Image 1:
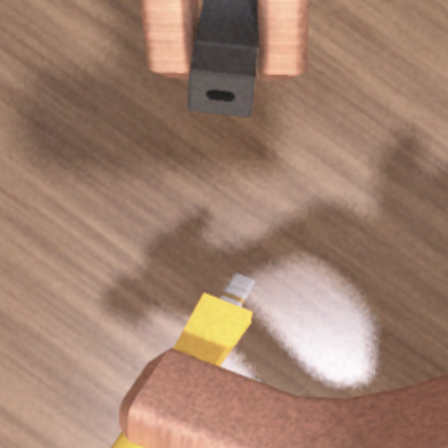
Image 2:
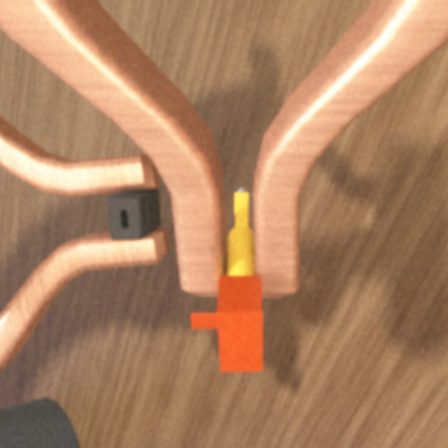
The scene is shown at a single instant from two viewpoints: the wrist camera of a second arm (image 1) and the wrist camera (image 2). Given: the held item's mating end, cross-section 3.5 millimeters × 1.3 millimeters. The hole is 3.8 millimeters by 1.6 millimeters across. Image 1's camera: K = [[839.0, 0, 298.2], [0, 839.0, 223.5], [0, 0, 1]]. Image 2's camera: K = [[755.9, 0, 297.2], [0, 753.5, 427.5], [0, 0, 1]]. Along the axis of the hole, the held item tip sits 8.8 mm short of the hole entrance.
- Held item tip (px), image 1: (245, 279)
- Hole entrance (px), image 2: (124, 219)
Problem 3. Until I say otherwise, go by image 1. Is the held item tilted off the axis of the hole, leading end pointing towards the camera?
Yes
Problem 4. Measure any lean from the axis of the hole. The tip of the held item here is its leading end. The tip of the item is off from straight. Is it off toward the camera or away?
toward
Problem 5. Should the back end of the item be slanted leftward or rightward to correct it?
It should be slanted rightward.
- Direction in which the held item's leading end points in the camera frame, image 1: [0.37, -0.62, 0.69]
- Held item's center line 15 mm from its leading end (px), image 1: (197, 355)
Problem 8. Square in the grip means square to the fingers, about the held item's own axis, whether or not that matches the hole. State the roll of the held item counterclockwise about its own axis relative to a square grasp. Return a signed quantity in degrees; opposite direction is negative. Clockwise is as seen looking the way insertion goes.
-0.7
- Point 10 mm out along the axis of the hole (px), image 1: (214, 139)
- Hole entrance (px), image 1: (220, 95)
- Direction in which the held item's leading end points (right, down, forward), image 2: [-0.05, -0.69, 0.72]
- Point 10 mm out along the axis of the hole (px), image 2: (113, 225)
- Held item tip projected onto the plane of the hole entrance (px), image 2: (245, 191)
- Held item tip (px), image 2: (242, 195)
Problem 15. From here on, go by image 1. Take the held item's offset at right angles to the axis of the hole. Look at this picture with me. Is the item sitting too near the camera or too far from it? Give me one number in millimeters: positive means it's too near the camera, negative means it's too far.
-24.7 mm
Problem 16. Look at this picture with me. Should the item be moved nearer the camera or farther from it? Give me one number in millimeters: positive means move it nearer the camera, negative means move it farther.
+24.7 mm
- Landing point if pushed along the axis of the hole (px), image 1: (248, 238)
